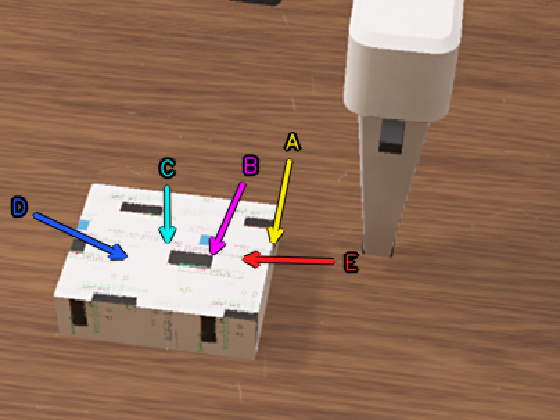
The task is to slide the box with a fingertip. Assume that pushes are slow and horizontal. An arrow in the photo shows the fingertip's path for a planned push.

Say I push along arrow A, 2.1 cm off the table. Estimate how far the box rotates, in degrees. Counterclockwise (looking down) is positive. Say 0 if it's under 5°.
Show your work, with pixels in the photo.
The push goes from [289, 161] to [273, 240].
In the photo, it goes mostly down.
The center of mass is at [171, 269]. Projected to the push's height, it's at [170, 257].
The push's line passes right of the center of mass.
Pushing down, right of the center of mass, turns it clockwise.
Answer: -19
